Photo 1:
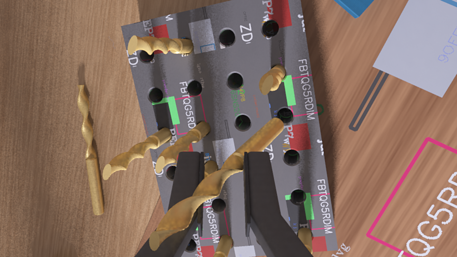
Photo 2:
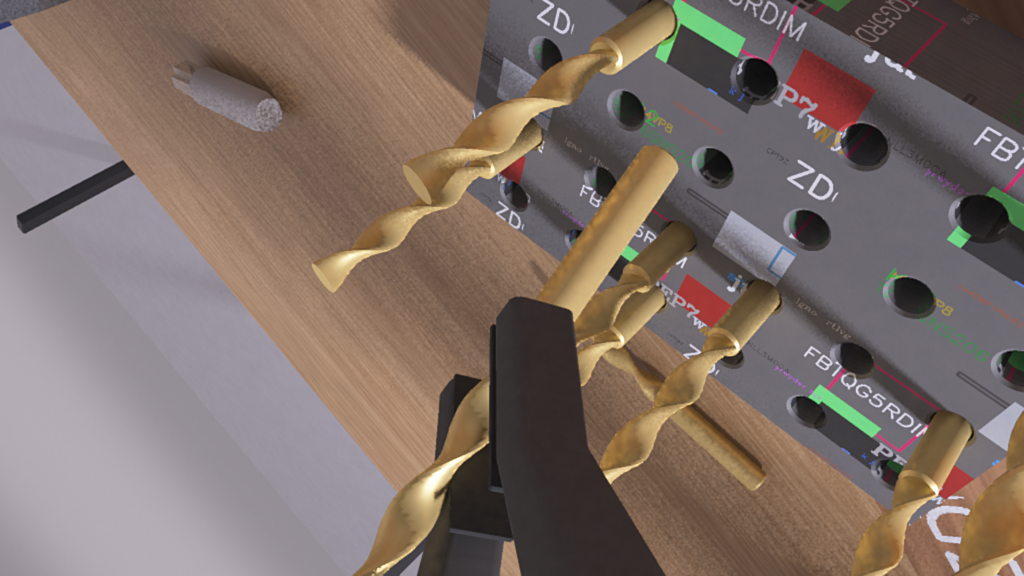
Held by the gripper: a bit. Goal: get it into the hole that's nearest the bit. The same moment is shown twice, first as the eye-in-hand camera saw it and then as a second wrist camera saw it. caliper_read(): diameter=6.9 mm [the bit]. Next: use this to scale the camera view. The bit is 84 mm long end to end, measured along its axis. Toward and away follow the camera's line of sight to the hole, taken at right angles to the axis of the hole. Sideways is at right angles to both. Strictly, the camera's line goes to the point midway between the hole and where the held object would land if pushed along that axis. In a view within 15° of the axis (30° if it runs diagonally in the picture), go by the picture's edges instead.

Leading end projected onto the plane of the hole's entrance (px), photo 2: [743, 87]
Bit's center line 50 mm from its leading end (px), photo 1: [220, 178]
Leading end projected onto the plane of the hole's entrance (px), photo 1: [279, 114]
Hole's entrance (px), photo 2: [754, 81]
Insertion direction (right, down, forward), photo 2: [0.65, -0.55, 0.53]
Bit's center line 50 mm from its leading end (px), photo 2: [485, 409]
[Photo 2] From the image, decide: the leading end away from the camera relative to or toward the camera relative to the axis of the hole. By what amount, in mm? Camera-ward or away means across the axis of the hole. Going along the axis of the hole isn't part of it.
Away, 3 mm
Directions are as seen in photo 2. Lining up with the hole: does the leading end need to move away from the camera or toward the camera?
Toward
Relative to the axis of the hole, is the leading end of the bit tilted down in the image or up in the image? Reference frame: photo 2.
Up
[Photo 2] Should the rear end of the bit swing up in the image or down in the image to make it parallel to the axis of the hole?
Up
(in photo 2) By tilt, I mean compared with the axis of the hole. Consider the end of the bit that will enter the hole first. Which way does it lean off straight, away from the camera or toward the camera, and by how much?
Toward the camera, 16°
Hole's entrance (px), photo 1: [284, 116]
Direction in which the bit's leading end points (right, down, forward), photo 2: [0.57, -0.78, 0.27]
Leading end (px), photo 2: [661, 157]
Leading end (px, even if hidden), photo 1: [276, 124]
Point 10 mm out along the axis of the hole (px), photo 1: [284, 119]
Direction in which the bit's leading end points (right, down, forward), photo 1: [0.48, -0.36, 0.80]
